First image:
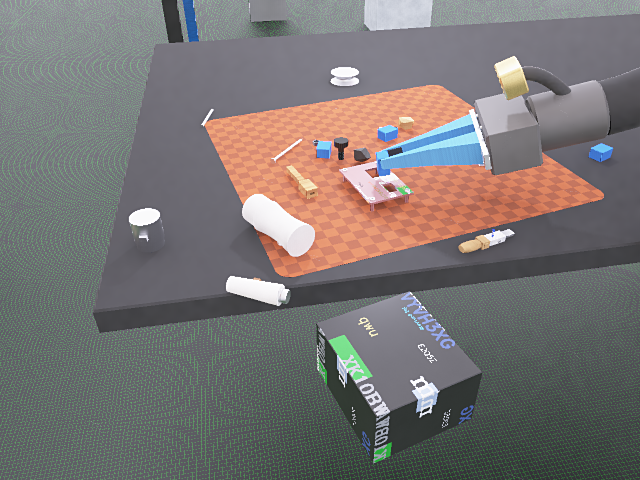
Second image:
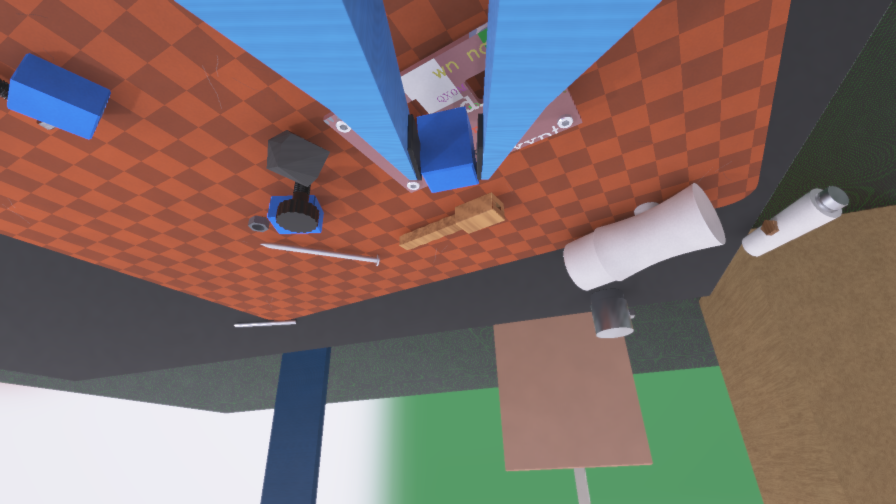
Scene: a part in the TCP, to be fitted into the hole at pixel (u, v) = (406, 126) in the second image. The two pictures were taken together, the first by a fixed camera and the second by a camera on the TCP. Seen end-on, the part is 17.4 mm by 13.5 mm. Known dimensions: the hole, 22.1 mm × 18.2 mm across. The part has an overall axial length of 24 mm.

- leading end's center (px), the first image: (383, 172)
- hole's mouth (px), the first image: (374, 172)
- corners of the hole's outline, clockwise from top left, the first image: (364, 170), (377, 167), (385, 175), (372, 178)
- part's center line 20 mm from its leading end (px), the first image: (382, 157)
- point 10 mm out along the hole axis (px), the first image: (375, 165)
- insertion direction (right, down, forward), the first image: [0.01, 0.81, 0.59]
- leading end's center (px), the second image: (445, 122)
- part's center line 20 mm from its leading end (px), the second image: (450, 169)
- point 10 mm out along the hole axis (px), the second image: (406, 145)
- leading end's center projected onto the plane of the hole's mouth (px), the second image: (444, 103)
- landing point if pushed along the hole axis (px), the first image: (383, 179)
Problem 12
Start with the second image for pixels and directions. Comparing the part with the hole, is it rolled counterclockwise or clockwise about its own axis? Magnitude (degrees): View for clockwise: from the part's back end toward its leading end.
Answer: clockwise, 19°
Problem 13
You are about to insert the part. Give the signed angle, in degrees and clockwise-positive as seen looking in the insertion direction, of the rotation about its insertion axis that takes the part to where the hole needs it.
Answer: -19°
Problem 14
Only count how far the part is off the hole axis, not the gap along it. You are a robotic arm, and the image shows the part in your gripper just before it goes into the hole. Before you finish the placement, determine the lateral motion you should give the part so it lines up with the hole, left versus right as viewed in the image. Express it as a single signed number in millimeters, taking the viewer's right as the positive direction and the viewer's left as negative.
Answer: -14.5 mm
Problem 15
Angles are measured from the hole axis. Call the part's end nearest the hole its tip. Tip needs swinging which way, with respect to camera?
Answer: Away from the camera.
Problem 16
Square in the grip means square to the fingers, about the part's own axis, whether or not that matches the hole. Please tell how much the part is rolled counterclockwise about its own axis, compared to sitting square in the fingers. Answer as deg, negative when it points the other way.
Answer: 10
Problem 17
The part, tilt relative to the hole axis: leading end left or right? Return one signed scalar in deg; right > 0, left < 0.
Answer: -4
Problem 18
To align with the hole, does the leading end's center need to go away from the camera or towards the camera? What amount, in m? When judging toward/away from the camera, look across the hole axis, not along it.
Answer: away, 0.0120 m
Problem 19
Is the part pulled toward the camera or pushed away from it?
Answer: pulled
